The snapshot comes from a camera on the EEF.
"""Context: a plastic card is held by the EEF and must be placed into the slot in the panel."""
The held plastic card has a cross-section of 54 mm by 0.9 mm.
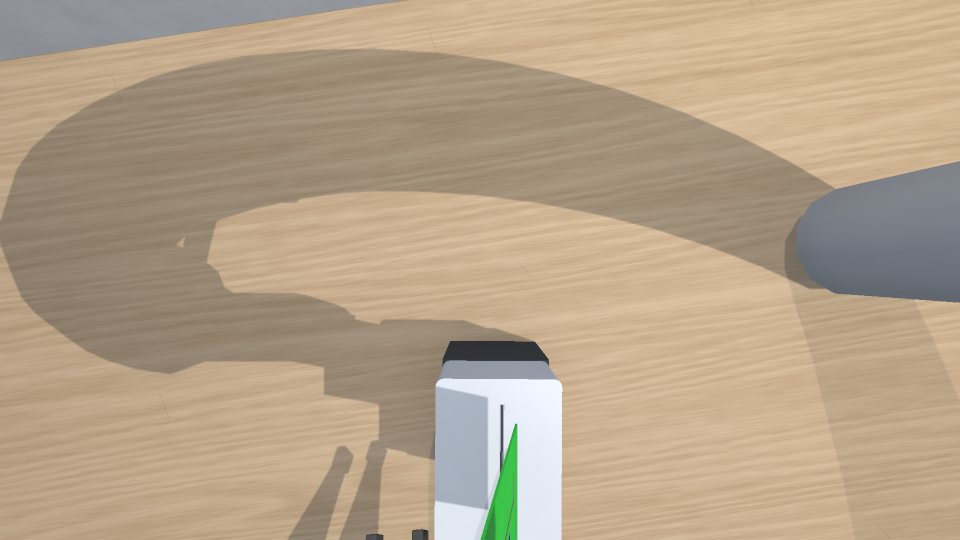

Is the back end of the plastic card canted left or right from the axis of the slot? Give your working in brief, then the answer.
Leading end at (516, 486)
30 mm back along its center line: (506, 531)
If it were straight, that would be at (524, 532)
The difference has a component of 16.9 px left
At about 2.83 px/mm, that's 16.9 / 2.83 = 6.0 mm
Its back end leans asin(6.0 / 30) = 12° that way, so its leading end points right
Answer: Left

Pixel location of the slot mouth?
(501, 461)

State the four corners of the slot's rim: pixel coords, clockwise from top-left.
(500, 407), (503, 407), (502, 514), (499, 514)

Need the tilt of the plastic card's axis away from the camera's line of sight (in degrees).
29°

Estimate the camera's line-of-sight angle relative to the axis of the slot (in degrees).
26°

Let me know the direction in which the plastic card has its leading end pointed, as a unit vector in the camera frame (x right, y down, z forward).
[0.20, 0.00, 0.98]

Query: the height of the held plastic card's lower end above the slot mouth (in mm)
23.5 mm

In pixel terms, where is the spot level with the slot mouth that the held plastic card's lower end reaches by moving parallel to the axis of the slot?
(511, 460)

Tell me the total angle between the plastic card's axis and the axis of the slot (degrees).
12°
